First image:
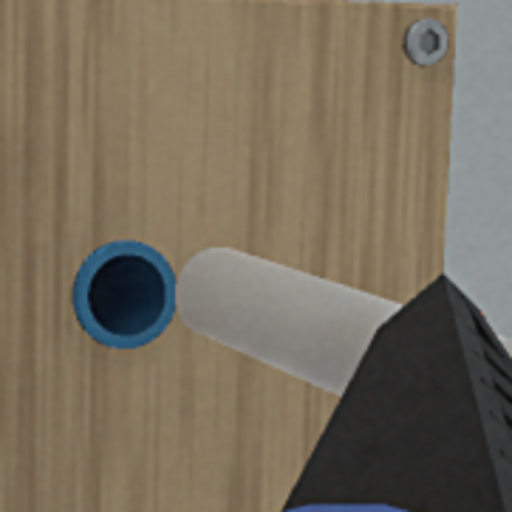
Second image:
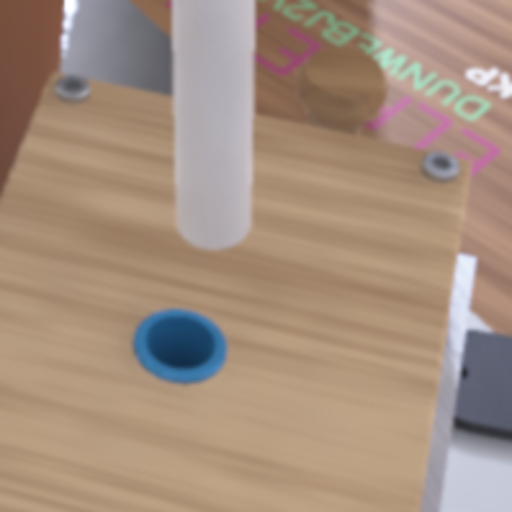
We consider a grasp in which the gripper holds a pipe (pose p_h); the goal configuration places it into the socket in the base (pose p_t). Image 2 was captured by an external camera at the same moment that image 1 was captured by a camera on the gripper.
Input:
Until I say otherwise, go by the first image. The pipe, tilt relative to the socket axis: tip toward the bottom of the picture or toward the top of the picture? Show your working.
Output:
Tip at [216, 291]
30 mm back along its center line: [328, 334]
If it were straight, that would be at [310, 311]
The difference has a component of 19.2 px toward the bottom of the picture
At about 9.23 px/mm, that's 19.2 / 9.23 = 2.1 mm
Its rear end leans asin(2.1 / 30) = 4° that way, so its tip points toward the top of the picture
Answer: up
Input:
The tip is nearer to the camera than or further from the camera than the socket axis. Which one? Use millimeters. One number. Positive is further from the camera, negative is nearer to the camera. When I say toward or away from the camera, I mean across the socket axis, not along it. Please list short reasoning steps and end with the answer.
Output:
The first image: tip at [216, 291], socket at [127, 295]
The second image: tip at [213, 221], socket at [180, 342]
Let g be the gap along the axis, d the offset away from the first image's camera, and s the offset downward in the first image
s ≈ -3.0 mm
In the first image it looks 10.7 mm out along the axis: 0.3 g + 0.95 d + 0.02 s = 10.7
In the second image it looks 18.8 mm out along the axis: 0.66 g - 0.71 d + 0.24 s = 18.8
Solving: g = 31.2 mm, d = 1.5 mm
Answer: 1.5
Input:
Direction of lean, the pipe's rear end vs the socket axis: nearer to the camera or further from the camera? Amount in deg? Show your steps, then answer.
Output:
If it were straight, the pipe would be seen about 20° from end-on
It's seen about 26° from end-on
Its rear end leans 26 - 20 = 6° further from the camera, so its tip points nearer to the camera
Answer: further, 6 degrees
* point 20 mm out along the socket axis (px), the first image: [172, 306]
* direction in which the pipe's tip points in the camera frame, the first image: [-0.34, -0.28, 0.90]
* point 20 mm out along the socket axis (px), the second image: [192, 258]
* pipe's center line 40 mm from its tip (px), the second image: [213, 29]
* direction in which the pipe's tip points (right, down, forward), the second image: [0.12, 0.73, 0.67]
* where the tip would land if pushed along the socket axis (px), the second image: [194, 355]
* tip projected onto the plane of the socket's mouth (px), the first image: [141, 276]
